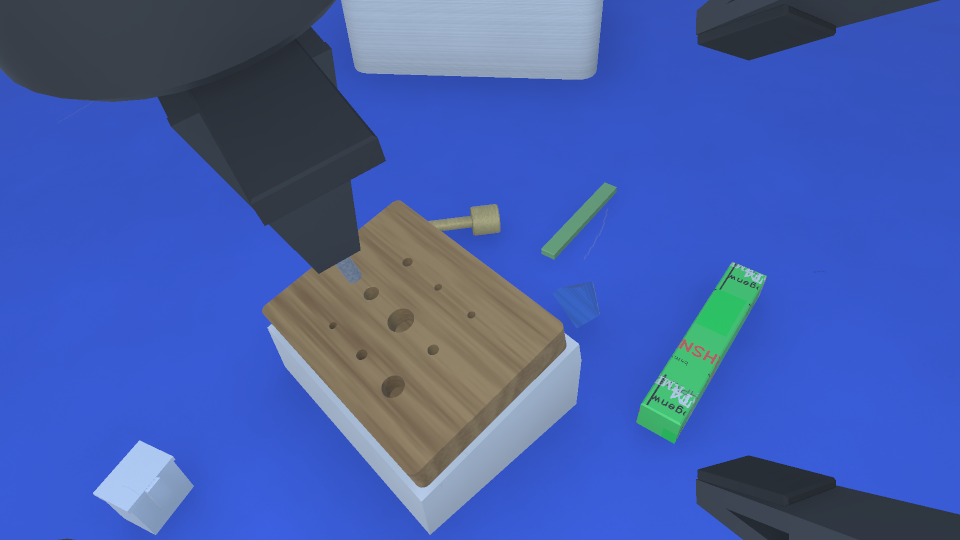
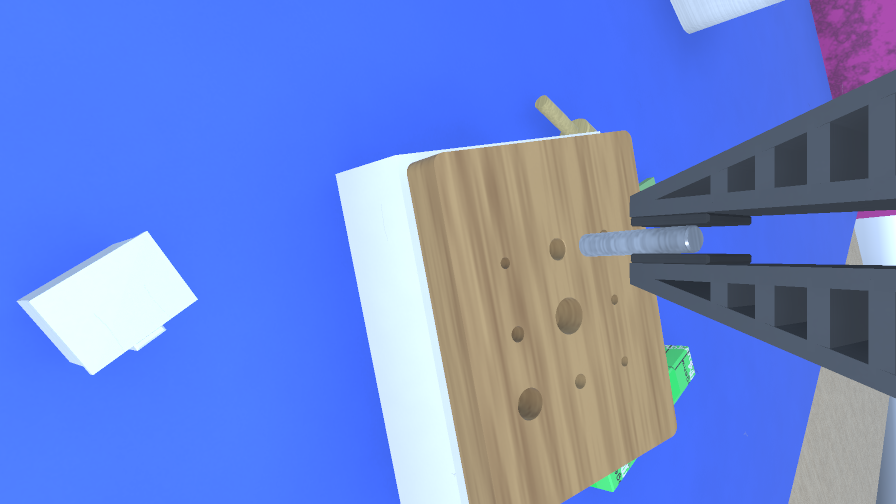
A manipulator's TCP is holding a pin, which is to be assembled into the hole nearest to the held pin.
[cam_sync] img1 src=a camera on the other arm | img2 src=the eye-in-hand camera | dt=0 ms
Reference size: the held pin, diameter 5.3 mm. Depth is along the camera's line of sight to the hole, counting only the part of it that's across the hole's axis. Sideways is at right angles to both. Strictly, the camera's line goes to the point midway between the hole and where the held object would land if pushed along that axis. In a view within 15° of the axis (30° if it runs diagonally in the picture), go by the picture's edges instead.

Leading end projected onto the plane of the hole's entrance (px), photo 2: (552, 247)
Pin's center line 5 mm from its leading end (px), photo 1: (348, 269)
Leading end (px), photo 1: (354, 277)
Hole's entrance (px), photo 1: (371, 293)
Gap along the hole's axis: 11 mm
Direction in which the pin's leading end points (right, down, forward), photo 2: [-0.48, 0.03, 0.88]
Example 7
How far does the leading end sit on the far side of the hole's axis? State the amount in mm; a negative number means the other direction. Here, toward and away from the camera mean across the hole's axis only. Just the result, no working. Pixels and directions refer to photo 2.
-2
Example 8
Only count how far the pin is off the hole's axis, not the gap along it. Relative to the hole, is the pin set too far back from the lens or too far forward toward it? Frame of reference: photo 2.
Too far forward toward the lens, 2 mm.
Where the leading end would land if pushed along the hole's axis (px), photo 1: (365, 295)
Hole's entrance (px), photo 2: (558, 249)
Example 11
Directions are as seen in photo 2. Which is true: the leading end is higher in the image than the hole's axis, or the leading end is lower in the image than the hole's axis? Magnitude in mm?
1 mm higher
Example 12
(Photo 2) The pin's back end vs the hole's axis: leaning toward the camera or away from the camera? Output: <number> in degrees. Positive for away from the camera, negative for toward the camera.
-3
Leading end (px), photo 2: (586, 245)
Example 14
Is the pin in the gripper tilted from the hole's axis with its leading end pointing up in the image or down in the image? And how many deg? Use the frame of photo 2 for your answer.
0°
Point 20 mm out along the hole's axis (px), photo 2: (621, 245)
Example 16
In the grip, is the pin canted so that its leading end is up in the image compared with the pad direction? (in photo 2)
No
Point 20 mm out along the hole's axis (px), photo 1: (351, 260)
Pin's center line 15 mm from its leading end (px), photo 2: (636, 242)
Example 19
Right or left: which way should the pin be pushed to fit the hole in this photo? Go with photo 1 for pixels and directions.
It should be pushed to the right.
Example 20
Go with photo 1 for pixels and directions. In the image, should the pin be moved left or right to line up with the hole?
Right
